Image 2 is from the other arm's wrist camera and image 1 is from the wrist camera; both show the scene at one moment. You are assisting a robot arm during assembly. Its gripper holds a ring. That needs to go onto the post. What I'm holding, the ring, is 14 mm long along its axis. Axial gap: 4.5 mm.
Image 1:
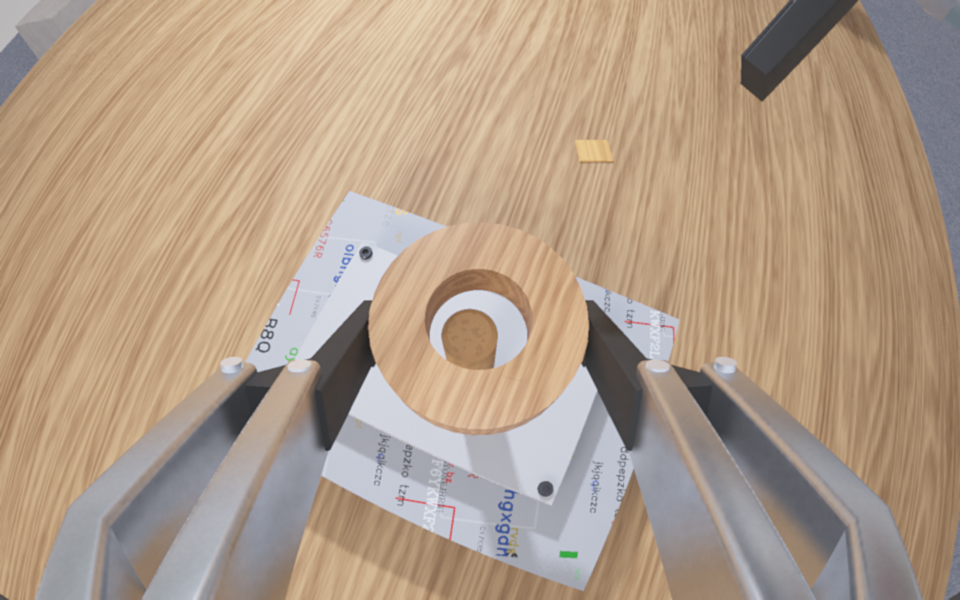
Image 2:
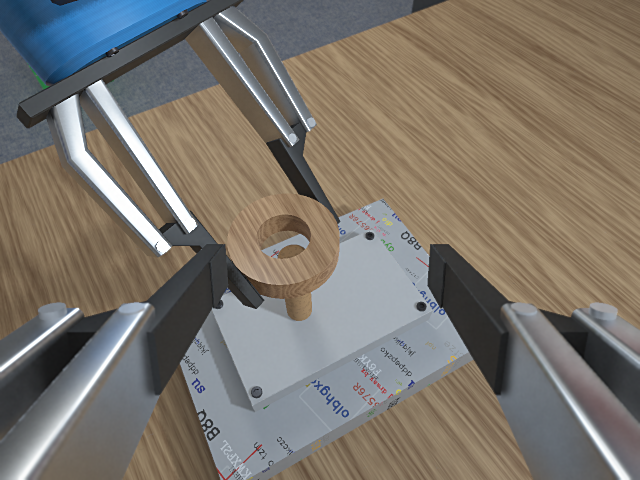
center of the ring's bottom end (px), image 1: (478, 335)
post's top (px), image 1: (469, 332)
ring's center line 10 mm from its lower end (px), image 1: (478, 322)
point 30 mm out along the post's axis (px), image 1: (467, 291)
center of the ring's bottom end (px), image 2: (285, 251)
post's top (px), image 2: (292, 255)
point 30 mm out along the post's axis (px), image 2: (288, 220)
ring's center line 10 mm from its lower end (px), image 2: (284, 240)
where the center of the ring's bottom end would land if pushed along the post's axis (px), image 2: (286, 256)
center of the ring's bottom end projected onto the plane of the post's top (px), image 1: (478, 340)
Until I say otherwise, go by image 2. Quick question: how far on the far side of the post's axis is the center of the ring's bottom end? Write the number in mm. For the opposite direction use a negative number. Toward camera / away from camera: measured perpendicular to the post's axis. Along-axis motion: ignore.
-0.2
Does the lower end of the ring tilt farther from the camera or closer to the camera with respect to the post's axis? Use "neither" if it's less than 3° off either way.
neither
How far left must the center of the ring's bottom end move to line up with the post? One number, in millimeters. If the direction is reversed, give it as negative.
-3.4
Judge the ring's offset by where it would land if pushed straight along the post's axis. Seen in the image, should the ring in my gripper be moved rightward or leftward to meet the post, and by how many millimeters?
Rightward, 3.4 mm
